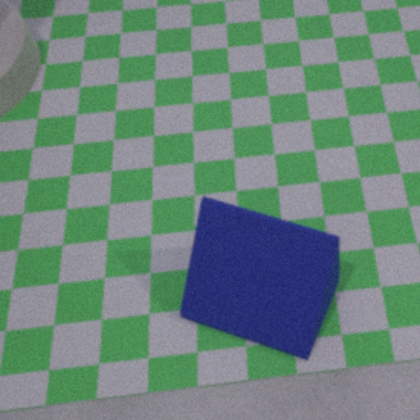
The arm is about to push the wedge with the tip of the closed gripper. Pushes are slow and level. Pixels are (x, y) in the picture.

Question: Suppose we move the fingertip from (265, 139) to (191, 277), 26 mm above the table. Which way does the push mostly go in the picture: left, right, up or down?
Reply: down

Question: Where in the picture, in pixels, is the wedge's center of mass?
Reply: (263, 274)

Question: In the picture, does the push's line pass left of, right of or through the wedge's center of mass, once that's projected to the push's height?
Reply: Left of it

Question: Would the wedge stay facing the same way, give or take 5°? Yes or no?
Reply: No
